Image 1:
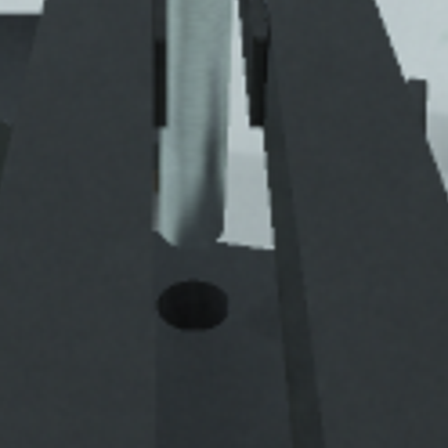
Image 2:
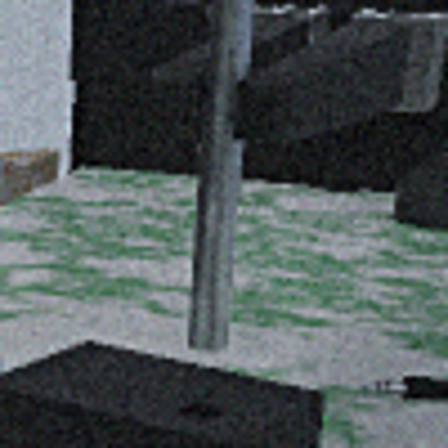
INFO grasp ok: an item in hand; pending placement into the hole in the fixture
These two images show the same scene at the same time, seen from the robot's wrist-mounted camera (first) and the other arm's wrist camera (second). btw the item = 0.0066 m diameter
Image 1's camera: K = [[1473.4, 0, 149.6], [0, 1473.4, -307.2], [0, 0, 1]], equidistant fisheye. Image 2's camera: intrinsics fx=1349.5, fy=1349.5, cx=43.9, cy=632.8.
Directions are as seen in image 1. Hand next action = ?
It's lined up and straight, so push it straight in.
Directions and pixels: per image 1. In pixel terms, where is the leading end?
(192, 227)
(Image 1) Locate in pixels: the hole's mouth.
(193, 305)
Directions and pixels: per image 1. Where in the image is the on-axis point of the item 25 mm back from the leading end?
(197, 30)
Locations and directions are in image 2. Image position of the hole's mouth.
(200, 411)
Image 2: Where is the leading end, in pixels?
(207, 345)
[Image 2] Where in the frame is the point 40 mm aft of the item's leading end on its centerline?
(226, 86)
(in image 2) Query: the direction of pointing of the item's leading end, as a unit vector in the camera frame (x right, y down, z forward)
[-0.01, 0.88, 0.47]
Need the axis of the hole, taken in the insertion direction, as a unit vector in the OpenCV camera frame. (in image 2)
[-0.02, 0.88, 0.47]
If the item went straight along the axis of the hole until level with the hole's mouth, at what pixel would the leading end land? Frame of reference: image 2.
(202, 412)
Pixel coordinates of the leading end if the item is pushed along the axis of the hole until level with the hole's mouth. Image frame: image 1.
(190, 304)
